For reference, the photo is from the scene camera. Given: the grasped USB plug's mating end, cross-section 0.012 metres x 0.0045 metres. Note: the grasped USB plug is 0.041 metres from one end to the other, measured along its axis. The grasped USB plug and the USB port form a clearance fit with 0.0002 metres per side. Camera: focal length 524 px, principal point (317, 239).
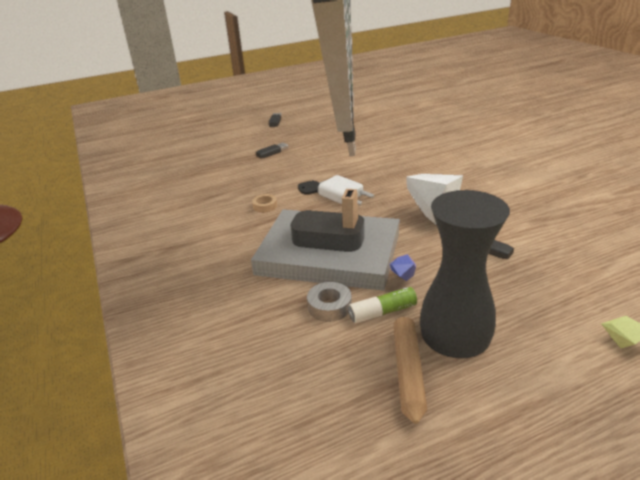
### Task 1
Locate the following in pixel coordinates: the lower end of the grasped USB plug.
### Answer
(352, 152)
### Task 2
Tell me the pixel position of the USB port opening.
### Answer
(349, 193)
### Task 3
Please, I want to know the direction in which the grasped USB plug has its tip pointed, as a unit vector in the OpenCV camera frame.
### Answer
[0.20, 0.80, 0.57]
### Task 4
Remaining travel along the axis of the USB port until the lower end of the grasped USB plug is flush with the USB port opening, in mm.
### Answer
37.3 mm
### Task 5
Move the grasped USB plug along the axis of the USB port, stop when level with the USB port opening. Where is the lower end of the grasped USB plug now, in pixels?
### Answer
(353, 196)
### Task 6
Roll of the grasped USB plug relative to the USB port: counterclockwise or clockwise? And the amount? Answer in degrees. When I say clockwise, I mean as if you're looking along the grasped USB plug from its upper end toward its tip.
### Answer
Unclear from this view: probably between 2 deg clockwise and 28 deg counterclockwise. A closer look or another angle would help.
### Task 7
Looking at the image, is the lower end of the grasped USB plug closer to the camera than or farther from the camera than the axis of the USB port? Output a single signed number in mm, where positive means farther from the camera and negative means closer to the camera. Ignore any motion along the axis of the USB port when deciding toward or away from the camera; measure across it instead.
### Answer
-4.5
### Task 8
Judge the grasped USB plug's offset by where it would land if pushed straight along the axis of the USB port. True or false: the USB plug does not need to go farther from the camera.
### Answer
False
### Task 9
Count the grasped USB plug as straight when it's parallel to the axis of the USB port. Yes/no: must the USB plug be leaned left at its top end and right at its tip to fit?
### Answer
no
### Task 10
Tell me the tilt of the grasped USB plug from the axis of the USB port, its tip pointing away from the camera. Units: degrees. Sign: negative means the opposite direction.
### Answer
+2
